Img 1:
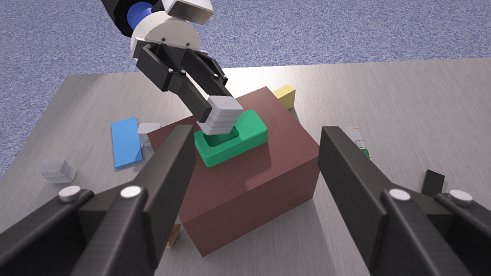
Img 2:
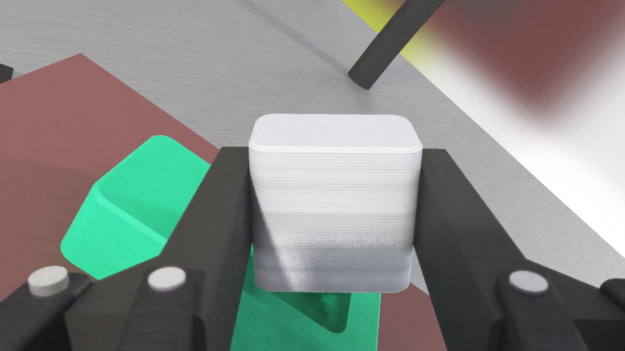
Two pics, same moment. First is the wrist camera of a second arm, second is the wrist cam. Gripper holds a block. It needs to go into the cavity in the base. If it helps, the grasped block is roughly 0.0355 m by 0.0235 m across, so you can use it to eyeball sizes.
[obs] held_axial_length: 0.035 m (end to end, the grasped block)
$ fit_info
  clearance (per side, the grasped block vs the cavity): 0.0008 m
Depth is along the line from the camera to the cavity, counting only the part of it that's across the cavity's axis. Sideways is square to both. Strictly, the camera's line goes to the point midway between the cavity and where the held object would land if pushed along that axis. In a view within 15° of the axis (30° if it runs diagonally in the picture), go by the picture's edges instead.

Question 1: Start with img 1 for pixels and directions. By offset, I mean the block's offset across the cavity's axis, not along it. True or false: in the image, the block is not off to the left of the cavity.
False

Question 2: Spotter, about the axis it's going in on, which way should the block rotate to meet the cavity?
Clockwise

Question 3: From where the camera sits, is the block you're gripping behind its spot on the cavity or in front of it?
Behind

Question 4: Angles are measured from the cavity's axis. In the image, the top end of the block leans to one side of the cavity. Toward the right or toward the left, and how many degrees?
Toward the right, 34°

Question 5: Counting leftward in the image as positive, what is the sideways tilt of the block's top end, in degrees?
-34°

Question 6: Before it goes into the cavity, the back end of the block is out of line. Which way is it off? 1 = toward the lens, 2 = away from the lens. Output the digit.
2
